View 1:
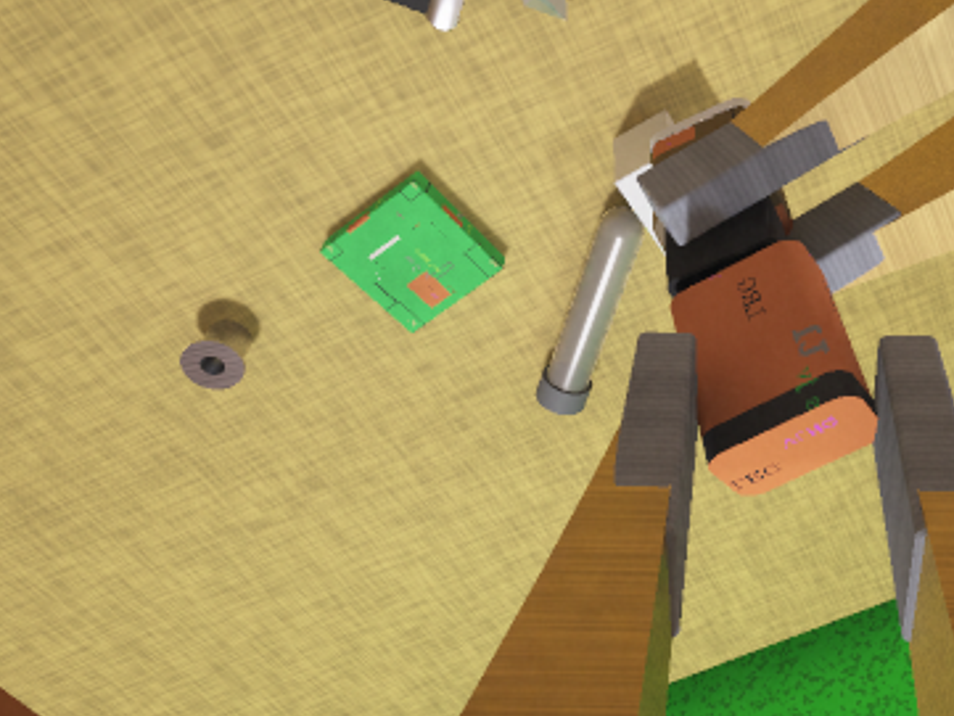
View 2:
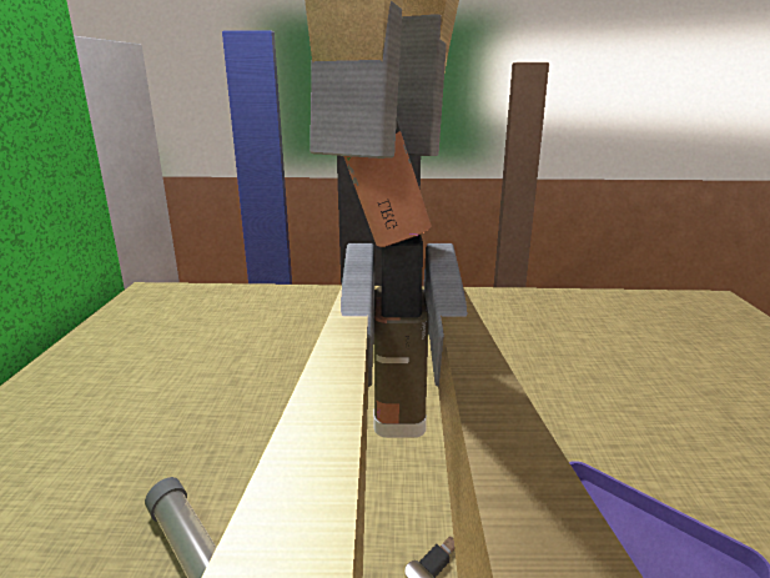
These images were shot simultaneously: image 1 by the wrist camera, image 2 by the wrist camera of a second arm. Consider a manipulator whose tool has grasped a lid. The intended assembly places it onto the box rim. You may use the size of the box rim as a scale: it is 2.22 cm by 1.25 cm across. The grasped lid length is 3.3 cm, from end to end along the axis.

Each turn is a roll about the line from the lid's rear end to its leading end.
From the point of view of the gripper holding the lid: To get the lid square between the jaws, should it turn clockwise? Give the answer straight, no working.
yes

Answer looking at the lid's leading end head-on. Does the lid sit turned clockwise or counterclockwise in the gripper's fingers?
clockwise

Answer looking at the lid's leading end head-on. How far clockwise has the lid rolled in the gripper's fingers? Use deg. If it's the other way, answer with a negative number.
26
